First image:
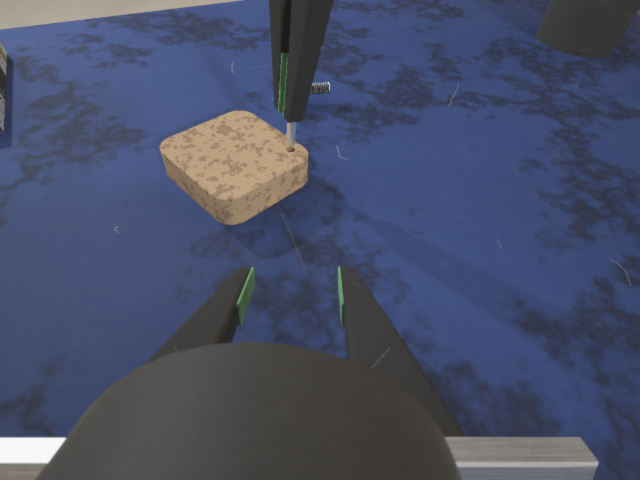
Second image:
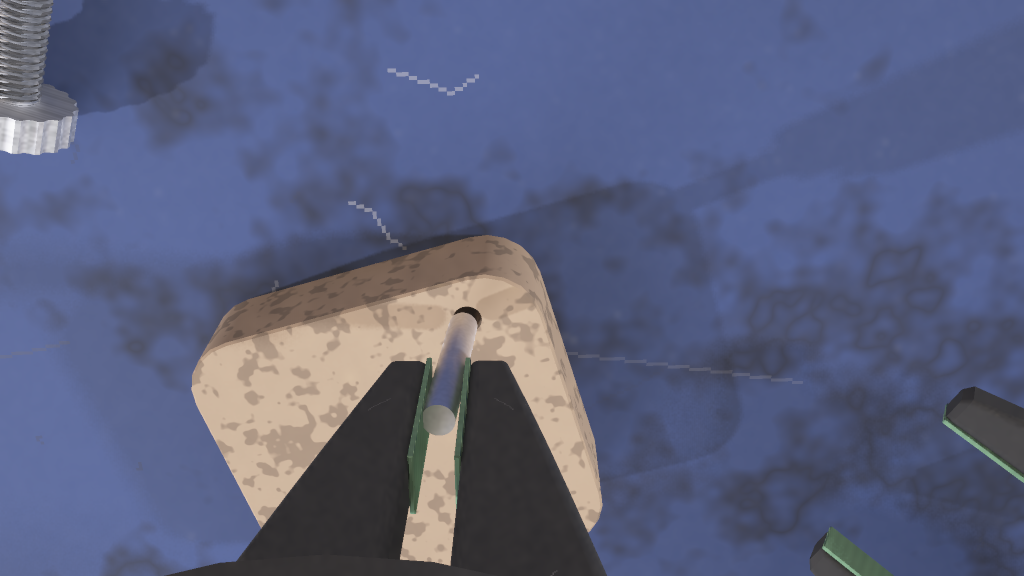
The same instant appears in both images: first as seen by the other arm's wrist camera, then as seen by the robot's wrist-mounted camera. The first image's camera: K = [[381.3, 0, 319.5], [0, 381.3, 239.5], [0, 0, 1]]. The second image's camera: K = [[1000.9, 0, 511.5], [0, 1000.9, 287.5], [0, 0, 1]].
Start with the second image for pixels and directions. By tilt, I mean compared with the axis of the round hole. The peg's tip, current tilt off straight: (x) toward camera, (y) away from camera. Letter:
y

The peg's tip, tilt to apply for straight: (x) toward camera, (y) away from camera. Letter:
x

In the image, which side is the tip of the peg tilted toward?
Right

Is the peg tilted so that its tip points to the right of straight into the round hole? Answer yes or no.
yes

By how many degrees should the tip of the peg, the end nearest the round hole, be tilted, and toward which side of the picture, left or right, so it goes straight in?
3.6° to the left
